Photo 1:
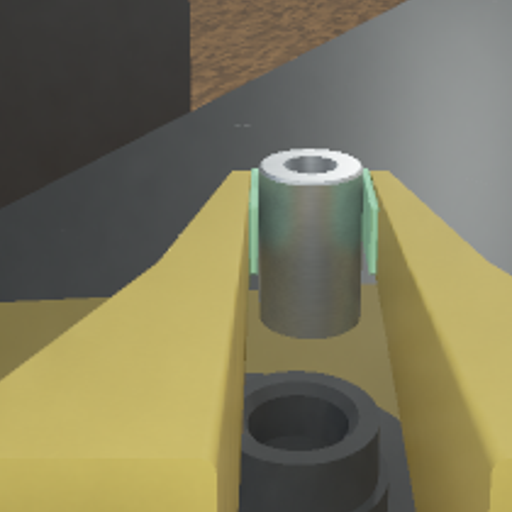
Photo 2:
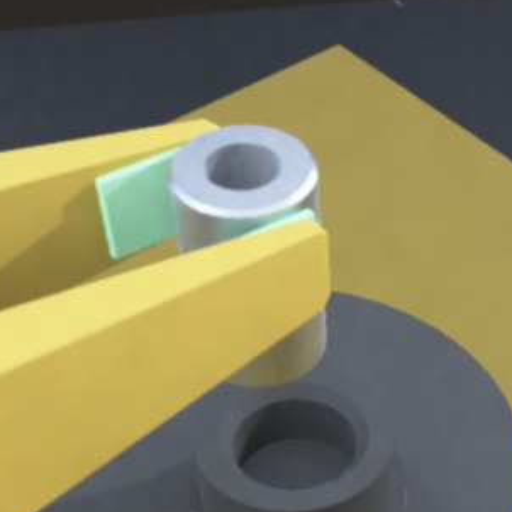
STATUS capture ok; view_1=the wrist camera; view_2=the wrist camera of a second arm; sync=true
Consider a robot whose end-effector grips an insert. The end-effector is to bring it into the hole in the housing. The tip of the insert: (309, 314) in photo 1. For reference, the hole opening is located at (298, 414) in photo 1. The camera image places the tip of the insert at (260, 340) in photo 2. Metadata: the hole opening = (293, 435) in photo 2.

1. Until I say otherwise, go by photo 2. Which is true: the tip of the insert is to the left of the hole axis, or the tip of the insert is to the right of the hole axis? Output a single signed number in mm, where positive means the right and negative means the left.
-3.6
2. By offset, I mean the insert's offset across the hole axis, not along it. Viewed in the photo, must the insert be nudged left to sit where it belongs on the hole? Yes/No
No
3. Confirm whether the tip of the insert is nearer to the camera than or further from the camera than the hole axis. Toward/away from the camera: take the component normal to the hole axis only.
Nearer
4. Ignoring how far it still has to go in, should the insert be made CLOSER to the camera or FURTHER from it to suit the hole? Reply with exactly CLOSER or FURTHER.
FURTHER
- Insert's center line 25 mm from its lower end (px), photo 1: (310, 187)
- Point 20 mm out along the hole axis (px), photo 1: (298, 321)
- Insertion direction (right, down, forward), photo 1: [0.00, 0.97, 0.24]
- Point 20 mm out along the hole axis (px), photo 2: (285, 341)
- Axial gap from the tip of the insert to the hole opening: 24.2 mm
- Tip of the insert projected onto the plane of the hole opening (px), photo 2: (273, 455)
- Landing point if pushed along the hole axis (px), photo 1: (308, 429)
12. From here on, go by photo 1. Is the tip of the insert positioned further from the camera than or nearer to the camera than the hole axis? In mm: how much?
Nearer, 5.1 mm
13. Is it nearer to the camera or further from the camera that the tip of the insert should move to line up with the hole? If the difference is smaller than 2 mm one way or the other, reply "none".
Further
